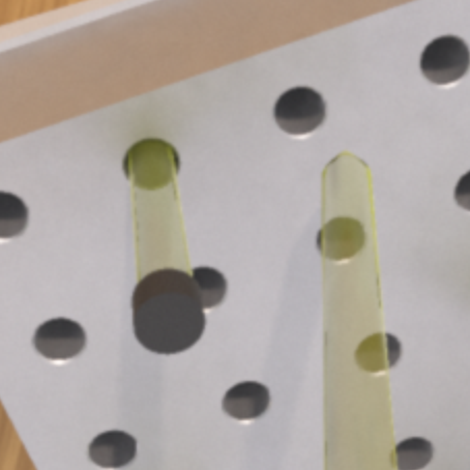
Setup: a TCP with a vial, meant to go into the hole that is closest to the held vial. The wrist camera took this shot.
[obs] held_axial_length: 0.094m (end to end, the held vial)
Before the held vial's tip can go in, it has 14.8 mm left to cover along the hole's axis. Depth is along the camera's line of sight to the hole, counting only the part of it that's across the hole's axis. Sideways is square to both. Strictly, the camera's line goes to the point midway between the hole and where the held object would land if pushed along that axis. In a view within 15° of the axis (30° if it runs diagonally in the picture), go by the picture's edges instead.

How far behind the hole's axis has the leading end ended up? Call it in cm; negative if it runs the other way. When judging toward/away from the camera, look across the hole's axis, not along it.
0.43

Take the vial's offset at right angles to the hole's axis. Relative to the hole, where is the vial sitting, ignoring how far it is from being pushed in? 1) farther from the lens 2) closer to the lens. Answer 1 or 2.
1

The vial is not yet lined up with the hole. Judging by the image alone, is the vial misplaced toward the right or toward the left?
Toward the right

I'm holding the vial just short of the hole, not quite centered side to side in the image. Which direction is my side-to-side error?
Rightward.

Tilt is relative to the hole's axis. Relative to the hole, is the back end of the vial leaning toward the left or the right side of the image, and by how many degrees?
Toward the left side, 12 degrees

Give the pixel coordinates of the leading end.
x=345, y=155

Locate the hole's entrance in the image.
x=300, y=112

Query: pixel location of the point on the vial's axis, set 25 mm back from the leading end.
x=349, y=236

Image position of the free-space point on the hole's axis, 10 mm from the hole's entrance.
x=310, y=134

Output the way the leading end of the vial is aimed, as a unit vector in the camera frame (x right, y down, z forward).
[0.00, -0.44, 0.90]

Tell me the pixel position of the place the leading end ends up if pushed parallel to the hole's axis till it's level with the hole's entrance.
x=328, y=122

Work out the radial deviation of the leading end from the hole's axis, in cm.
0.58 cm
